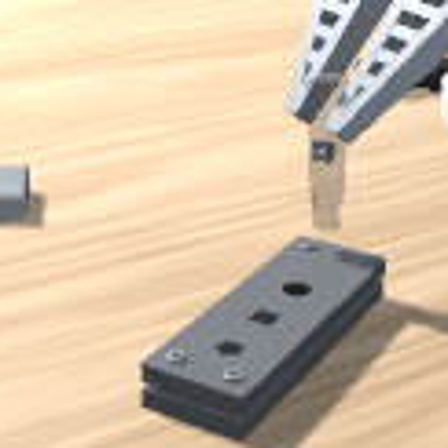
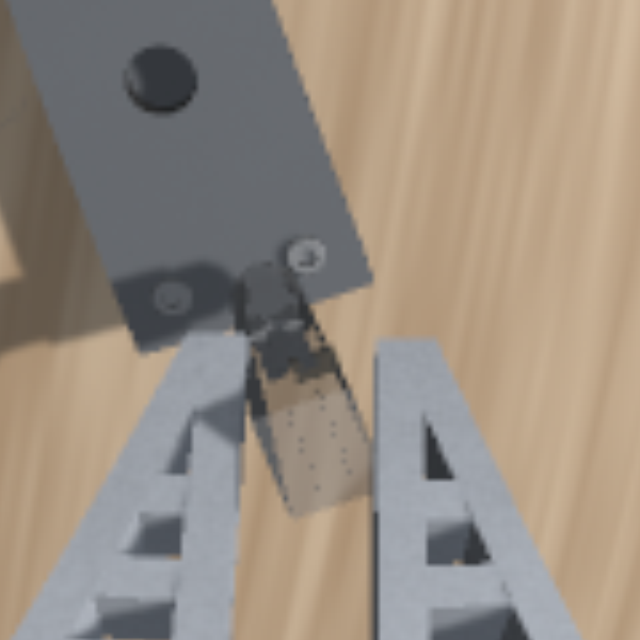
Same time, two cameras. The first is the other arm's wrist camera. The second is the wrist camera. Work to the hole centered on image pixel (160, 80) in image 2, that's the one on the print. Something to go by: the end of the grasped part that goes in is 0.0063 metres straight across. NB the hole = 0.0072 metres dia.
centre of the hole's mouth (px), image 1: (296,289)
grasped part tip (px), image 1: (326,227)
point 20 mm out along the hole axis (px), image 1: (301,214)
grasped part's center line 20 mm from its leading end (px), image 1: (327,154)
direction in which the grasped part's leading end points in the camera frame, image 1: [0.01, 0.96, 0.28]
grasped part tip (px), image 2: (266,291)
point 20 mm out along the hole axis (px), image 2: (148,118)
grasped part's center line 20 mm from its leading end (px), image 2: (289,361)
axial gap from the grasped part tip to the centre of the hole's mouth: 6.8 mm
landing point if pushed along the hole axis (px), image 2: (265,271)
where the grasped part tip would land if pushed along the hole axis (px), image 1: (325,251)
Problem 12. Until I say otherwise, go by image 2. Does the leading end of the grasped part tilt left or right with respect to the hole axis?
left
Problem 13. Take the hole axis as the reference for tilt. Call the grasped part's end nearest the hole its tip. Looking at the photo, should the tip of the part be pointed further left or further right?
It should be pointed further right.
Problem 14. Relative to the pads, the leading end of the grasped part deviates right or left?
left
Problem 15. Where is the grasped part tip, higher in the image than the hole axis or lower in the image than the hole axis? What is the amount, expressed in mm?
lower, 20.3 mm
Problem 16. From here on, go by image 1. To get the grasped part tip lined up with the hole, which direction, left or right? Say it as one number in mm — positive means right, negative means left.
-6.4
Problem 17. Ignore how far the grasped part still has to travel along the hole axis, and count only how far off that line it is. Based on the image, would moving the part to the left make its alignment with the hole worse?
No
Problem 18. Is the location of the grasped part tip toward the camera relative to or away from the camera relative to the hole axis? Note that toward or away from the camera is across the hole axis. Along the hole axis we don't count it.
away
